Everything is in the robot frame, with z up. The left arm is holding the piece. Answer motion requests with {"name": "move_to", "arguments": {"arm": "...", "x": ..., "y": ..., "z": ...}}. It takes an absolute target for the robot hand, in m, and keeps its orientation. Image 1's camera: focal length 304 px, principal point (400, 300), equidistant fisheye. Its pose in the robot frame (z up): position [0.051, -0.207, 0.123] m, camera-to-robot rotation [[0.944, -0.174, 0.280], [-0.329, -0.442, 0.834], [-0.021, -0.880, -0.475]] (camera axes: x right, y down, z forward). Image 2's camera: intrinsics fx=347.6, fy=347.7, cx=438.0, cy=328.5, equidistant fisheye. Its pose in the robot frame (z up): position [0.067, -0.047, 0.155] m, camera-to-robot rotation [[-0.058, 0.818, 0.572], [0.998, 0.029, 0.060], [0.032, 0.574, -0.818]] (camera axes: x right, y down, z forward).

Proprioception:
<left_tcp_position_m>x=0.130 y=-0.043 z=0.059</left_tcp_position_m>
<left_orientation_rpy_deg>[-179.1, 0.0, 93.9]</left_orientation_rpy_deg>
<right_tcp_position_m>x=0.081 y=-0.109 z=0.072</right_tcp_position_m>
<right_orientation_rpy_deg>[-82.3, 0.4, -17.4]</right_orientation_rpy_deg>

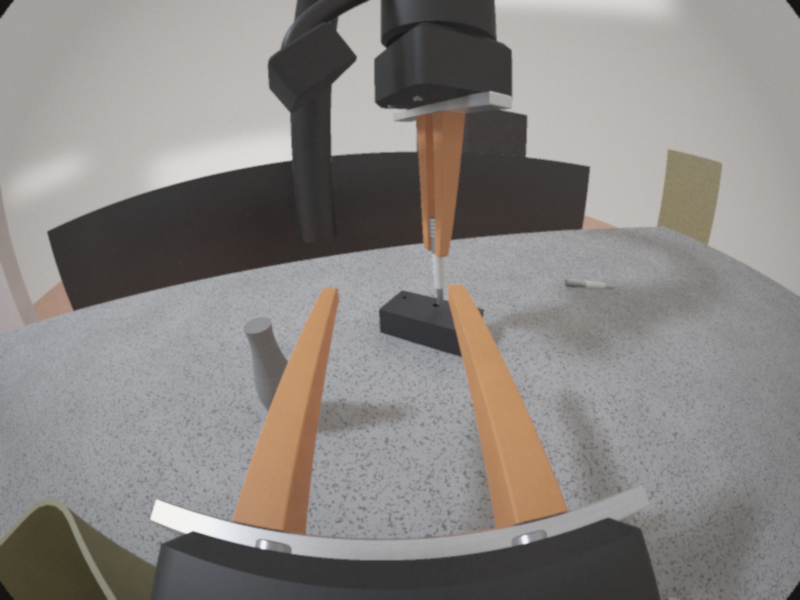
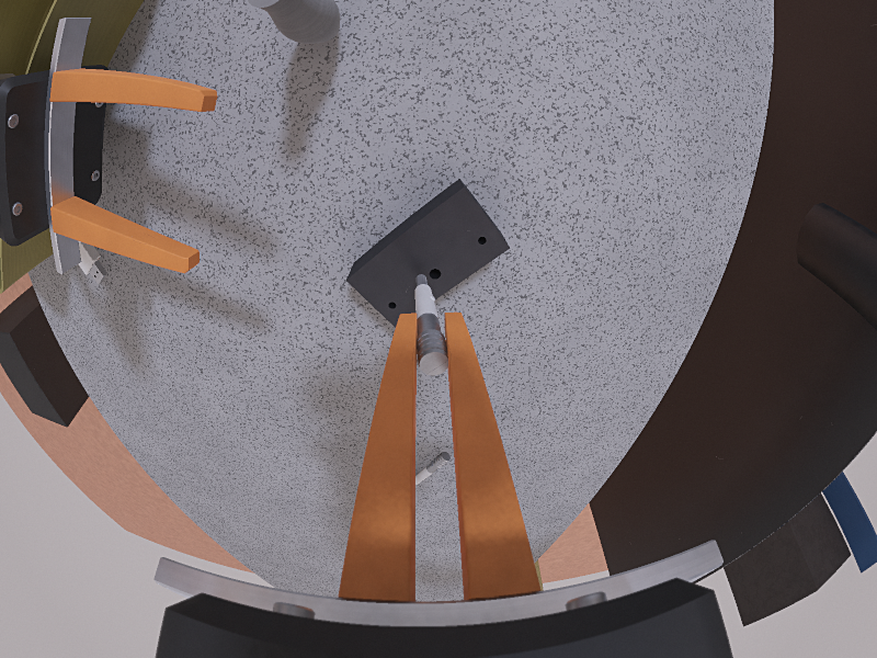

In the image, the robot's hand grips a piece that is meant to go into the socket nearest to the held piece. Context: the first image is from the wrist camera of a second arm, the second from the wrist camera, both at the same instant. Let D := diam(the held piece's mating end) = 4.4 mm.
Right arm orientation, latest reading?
[-82.3, 0.4, -17.4]
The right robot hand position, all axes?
x=0.081 y=-0.109 z=0.072
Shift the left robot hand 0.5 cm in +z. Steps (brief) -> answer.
Now at x=0.130 y=-0.043 z=0.059
Move by x=0.000 y=0.000 z=0.005
x: 0.130 + 0.000 = 0.130
y: -0.043 + 0.000 = -0.043
z: 0.059 + 0.005 = 0.064
Final answer: {"name": "move_to", "arguments": {"arm": "left", "x": 0.130, "y": -0.043, "z": 0.064}}
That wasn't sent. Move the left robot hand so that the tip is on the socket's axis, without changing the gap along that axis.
{"name": "move_to", "arguments": {"arm": "left", "x": 0.130, "y": -0.037, "z": 0.059}}
